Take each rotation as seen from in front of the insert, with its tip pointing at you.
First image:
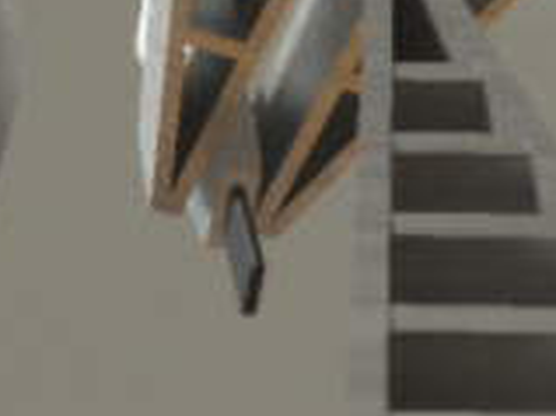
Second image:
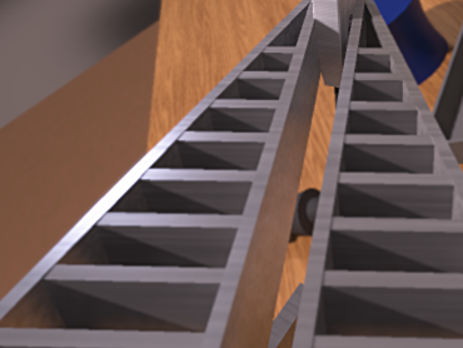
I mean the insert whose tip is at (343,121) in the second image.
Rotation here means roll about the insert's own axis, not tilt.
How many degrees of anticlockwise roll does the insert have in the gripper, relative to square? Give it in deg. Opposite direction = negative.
12.9

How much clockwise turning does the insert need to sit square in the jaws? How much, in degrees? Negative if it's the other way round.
12.9
